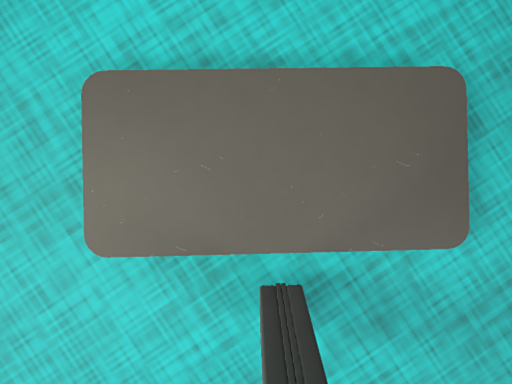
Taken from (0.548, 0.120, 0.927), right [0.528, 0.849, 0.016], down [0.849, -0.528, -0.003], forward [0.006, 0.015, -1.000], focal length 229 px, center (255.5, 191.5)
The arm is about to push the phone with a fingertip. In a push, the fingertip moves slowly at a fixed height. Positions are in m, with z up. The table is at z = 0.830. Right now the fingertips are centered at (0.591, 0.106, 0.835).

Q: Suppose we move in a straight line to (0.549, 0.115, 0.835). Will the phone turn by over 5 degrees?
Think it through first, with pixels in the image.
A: The push goes from (279, 302) to (243, 201).
In the image, it goes mostly up.
The center of mass is at (276, 162).
The push's line passes left of the center of mass.
Pushing up, left of the center of mass, turns it clockwise.
Answer: Yes
